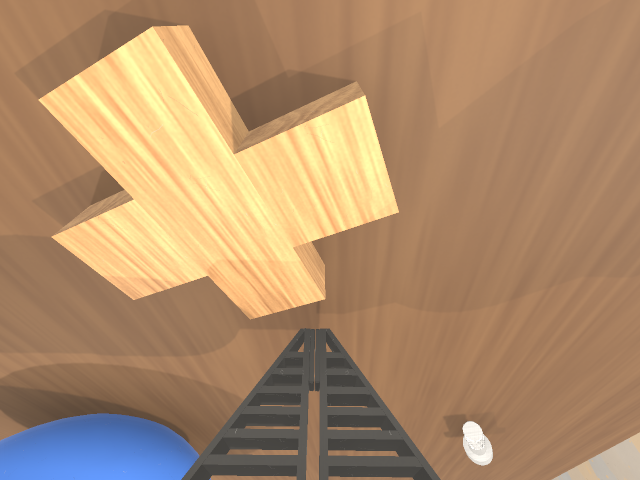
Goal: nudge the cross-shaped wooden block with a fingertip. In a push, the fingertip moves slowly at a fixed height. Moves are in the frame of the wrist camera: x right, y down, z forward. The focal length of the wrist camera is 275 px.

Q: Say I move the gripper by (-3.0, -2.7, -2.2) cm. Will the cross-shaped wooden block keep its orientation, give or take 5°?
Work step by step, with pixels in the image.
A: The push goes from (315, 333) to (222, 273).
In the image, it goes mostly left.
The center of mass is at (226, 208).
The push's line passes below the center of mass.
Pushing left, below the center of mass, turns it clockwise.
Answer: No.

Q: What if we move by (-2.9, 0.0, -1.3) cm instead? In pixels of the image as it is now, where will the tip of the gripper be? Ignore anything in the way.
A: (233, 346)

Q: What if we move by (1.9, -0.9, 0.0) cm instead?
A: (362, 311)
